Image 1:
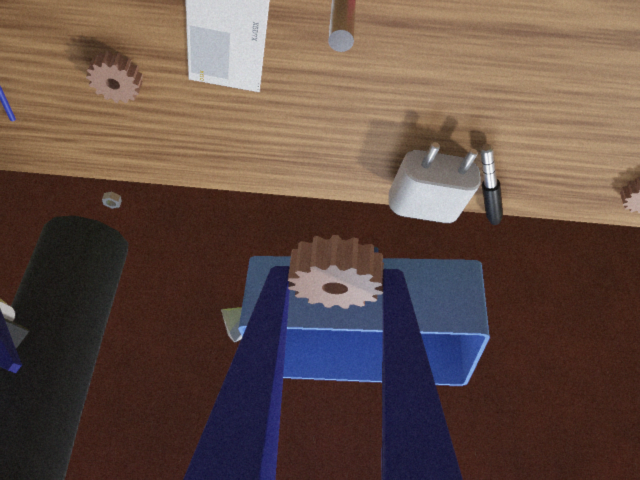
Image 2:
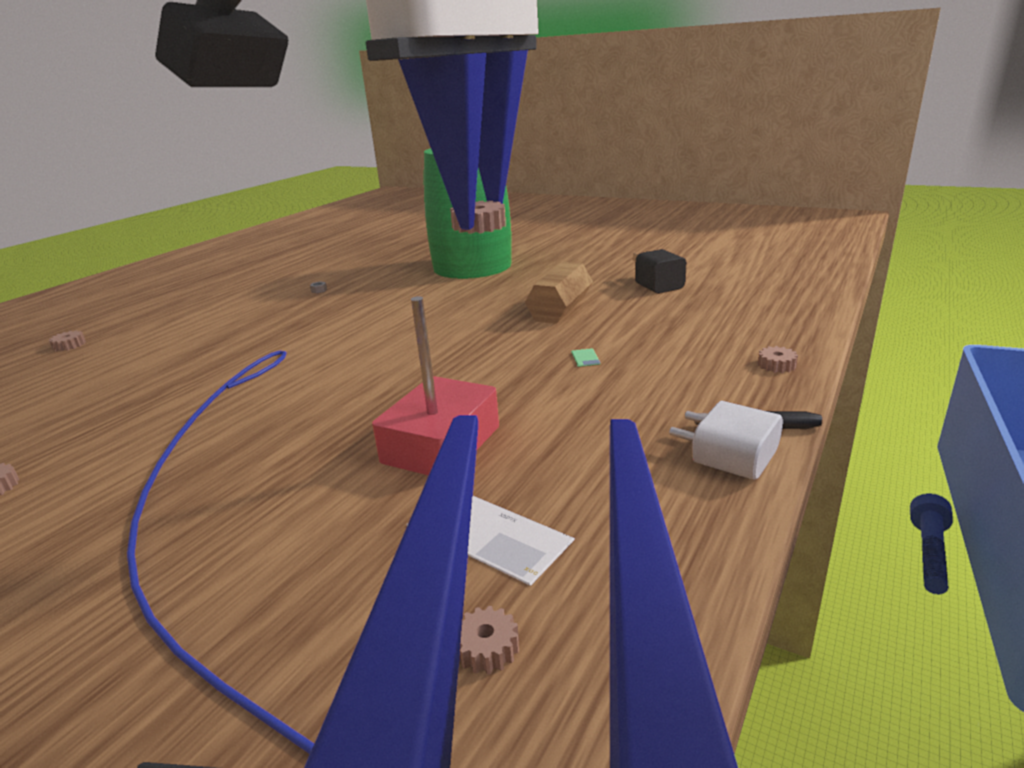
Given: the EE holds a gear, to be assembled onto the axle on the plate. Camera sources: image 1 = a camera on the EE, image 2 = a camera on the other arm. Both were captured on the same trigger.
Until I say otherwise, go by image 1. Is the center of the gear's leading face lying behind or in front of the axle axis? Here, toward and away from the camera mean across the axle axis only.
behind
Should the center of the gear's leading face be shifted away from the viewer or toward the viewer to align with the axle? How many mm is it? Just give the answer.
36.4 mm toward
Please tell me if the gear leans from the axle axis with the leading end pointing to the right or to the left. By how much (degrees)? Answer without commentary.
1° right
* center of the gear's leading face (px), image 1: (337, 259)
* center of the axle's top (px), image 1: (341, 41)
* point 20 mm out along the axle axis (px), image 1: (336, 103)
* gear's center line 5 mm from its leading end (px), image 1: (335, 277)
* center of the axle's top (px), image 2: (416, 298)
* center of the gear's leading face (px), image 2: (479, 226)
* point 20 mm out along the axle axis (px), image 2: (411, 257)
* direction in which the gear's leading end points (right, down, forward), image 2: [0.05, 0.88, 0.48]
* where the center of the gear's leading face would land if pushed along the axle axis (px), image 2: (486, 305)
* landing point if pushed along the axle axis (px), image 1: (343, 150)
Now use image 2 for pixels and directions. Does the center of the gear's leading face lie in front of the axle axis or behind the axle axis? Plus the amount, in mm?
18.5 mm in front
